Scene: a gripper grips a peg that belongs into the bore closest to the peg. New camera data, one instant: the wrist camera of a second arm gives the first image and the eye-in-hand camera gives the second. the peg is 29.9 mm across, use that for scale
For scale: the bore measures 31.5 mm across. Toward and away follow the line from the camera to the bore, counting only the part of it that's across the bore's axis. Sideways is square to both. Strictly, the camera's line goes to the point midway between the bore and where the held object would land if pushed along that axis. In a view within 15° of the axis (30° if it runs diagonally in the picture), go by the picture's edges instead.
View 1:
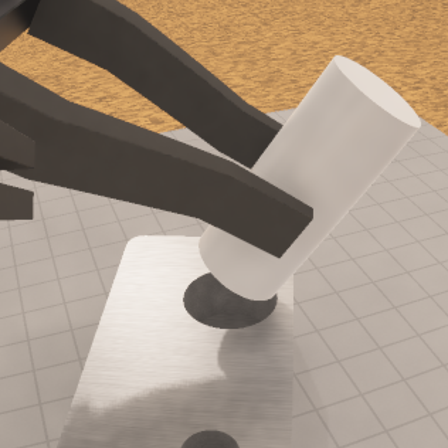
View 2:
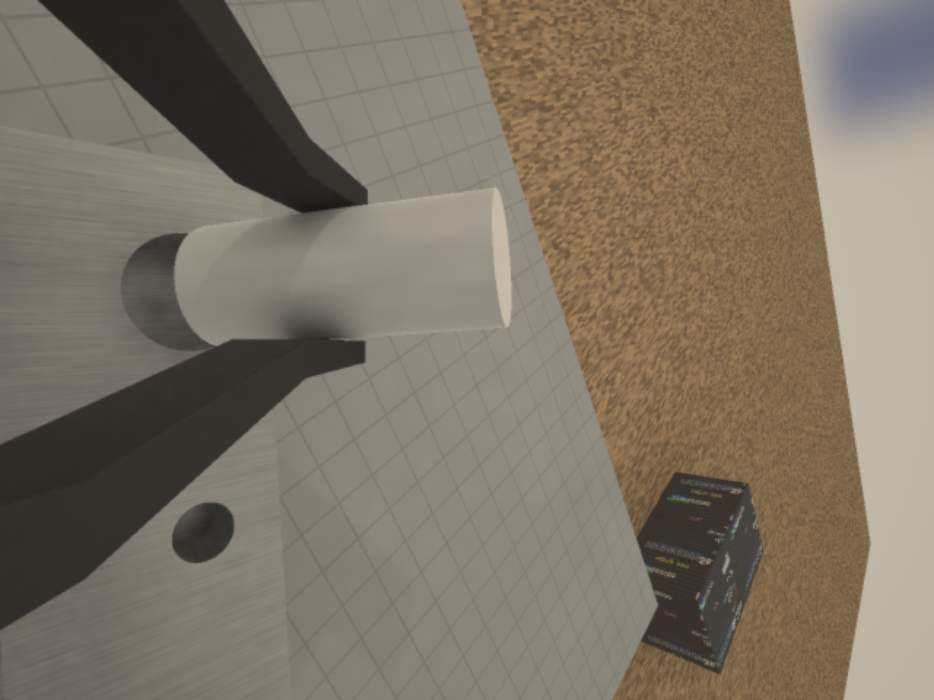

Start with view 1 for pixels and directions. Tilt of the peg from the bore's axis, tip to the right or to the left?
left
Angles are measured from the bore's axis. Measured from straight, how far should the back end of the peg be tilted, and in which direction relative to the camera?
2.6°, away from the camera
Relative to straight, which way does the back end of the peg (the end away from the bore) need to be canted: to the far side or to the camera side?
Far side
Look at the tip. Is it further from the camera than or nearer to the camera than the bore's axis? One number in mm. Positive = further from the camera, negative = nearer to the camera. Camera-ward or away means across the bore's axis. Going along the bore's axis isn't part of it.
0
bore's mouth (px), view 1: (230, 297)
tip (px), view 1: (238, 264)
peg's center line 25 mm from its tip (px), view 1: (284, 208)
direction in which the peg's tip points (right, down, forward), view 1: [-0.46, 0.66, 0.60]
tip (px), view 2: (219, 286)
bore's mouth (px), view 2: (190, 292)
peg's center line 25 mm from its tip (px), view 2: (310, 277)
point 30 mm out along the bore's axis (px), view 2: (230, 277)
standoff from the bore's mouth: 14 mm
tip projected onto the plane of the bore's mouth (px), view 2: (202, 292)
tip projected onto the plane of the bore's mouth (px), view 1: (239, 297)
